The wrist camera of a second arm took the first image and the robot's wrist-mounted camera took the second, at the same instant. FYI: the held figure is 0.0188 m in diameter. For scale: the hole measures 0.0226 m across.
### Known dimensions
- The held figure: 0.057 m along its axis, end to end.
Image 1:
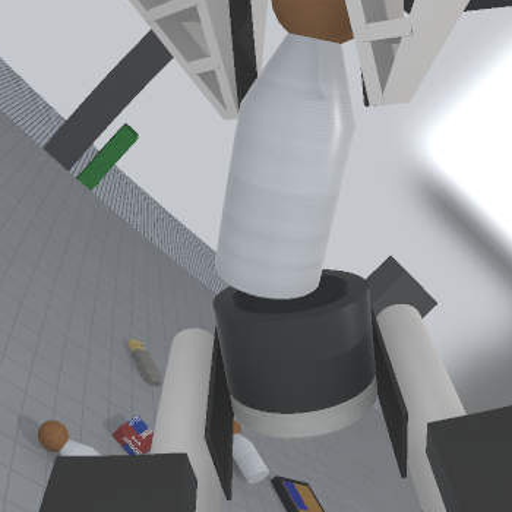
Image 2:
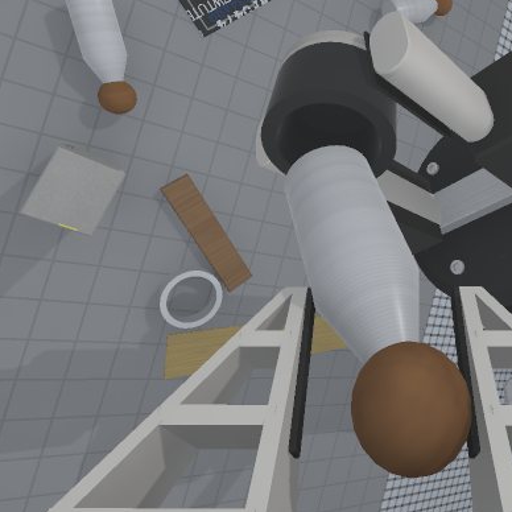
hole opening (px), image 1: x=290, y=291
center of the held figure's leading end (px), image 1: x=267, y=273
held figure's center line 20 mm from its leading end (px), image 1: x=287, y=165
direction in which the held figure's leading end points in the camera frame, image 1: [-0.22, 0.92, 0.33]
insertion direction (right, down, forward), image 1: [0.09, 0.98, 0.19]
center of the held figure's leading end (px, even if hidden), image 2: x=327, y=178
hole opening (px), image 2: x=329, y=145
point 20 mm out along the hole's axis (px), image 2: x=318, y=218
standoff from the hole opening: 5.1 mm
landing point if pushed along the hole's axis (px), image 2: x=329, y=161
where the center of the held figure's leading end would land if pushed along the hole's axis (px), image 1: x=270, y=300

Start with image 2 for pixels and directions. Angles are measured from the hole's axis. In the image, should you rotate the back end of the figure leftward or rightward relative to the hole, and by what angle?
Leftward, 19°

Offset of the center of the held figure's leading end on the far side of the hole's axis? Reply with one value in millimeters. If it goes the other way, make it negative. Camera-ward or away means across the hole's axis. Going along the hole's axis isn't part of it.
+5.1

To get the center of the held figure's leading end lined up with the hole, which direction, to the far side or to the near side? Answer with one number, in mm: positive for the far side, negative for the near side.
-5.1

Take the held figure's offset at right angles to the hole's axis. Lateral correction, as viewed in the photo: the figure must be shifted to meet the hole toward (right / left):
Left

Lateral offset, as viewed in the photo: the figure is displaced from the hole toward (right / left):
Right

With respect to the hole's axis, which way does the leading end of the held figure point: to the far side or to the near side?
far side

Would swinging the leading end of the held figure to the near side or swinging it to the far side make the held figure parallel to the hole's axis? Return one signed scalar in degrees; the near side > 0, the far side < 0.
+7
